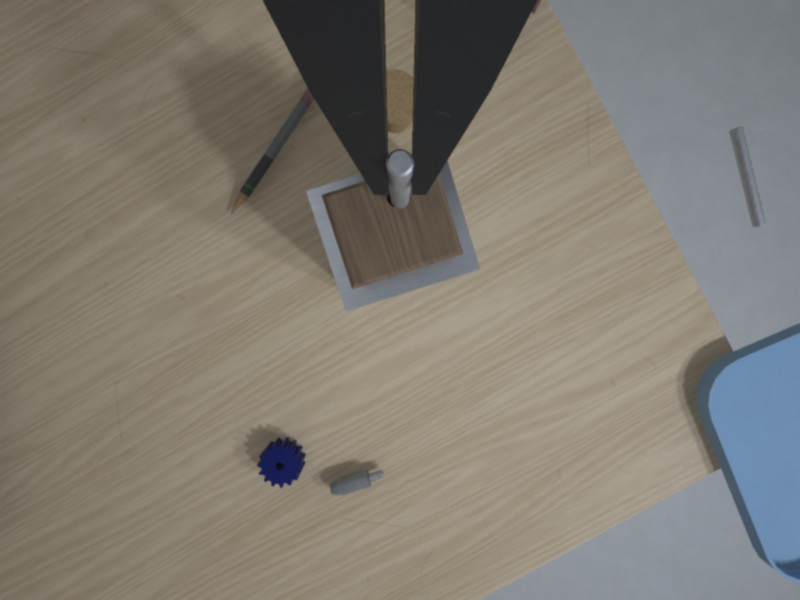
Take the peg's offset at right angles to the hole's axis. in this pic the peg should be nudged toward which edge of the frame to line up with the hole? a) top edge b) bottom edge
a
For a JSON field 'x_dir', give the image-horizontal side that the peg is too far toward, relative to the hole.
right
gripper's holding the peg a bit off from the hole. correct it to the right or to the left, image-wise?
to the left
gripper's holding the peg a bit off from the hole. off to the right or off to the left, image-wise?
to the right
